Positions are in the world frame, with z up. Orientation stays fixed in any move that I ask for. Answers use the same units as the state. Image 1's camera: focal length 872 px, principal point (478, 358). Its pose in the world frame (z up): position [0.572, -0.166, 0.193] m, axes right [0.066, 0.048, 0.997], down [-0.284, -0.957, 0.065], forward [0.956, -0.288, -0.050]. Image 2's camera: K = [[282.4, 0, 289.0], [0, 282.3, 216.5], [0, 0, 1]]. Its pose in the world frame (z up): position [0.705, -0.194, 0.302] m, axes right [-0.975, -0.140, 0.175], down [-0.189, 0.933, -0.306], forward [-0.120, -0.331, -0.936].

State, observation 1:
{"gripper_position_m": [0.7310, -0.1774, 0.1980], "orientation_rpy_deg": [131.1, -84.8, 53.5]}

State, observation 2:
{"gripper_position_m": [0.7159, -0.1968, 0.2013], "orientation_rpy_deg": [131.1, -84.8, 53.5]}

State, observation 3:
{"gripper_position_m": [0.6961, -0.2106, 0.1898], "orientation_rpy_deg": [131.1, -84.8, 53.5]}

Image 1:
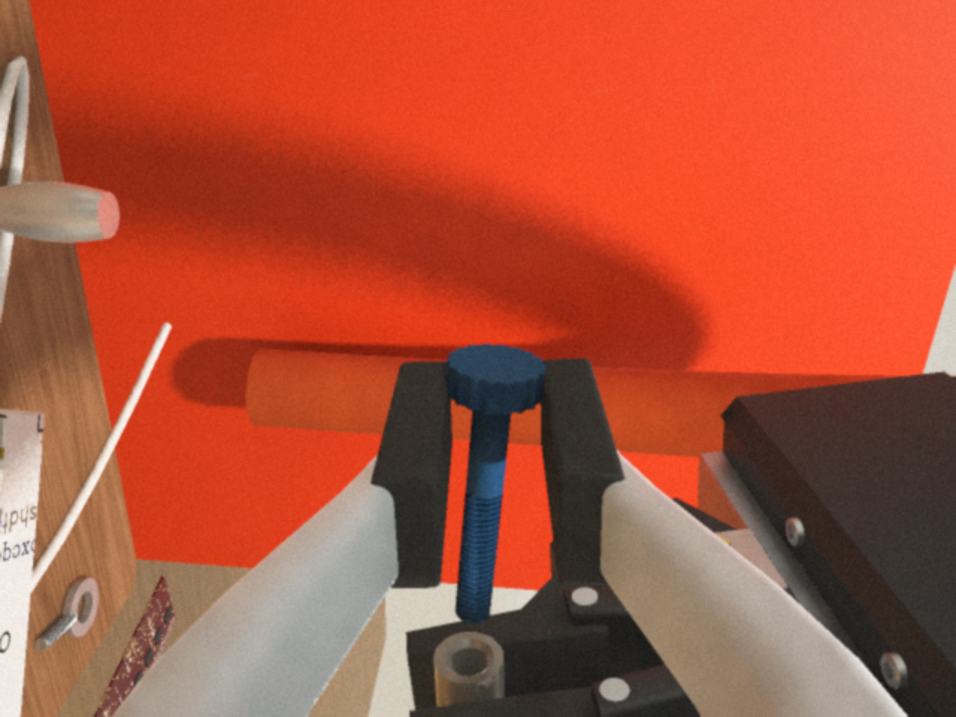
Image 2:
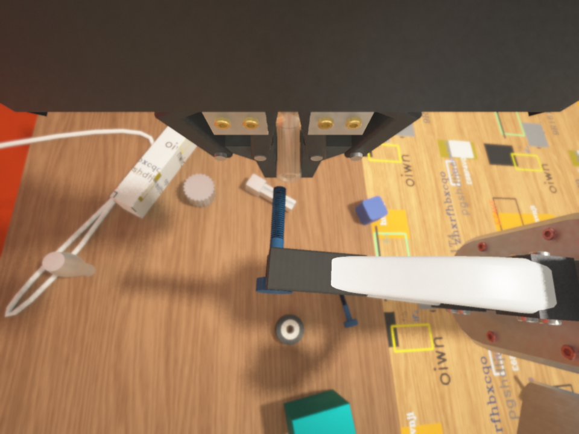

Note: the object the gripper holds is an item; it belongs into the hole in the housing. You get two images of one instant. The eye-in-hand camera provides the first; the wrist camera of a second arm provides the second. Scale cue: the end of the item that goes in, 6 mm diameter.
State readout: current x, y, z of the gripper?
[0.6961, -0.2106, 0.1898]
